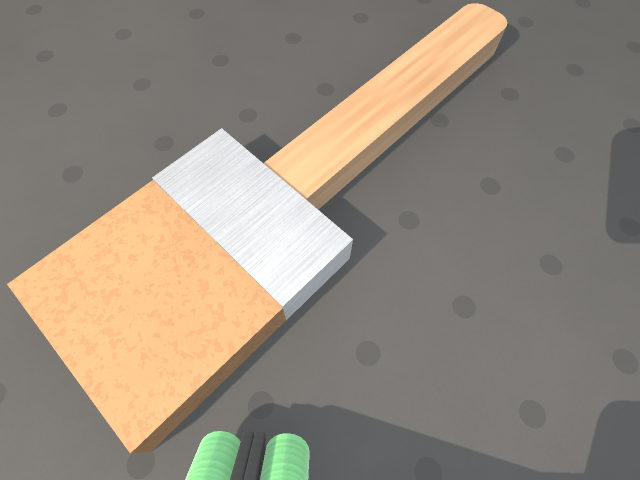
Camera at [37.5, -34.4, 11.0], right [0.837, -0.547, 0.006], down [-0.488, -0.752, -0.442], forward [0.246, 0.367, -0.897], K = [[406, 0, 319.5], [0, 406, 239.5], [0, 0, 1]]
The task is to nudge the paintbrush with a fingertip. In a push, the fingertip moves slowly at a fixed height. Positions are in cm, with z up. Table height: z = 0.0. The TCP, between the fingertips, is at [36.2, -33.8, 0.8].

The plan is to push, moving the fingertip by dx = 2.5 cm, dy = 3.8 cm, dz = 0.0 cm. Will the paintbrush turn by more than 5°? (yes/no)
yes

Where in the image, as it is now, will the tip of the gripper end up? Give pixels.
[268, 263]

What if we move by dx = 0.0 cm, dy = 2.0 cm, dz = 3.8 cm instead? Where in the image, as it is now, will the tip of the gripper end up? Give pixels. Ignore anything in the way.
[161, 336]

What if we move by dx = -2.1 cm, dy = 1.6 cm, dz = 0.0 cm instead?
[137, 441]

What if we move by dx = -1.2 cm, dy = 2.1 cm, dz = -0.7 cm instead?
[177, 399]

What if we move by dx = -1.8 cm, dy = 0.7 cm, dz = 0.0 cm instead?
[166, 471]
